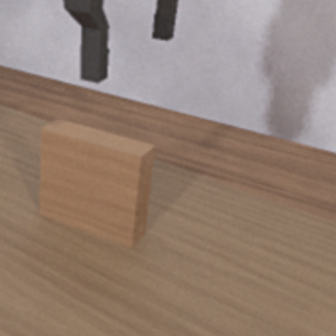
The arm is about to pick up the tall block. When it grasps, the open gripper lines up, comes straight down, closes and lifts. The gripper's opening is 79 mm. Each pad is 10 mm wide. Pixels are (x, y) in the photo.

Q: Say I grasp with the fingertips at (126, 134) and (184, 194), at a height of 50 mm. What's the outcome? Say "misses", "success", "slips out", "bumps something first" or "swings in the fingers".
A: slips out
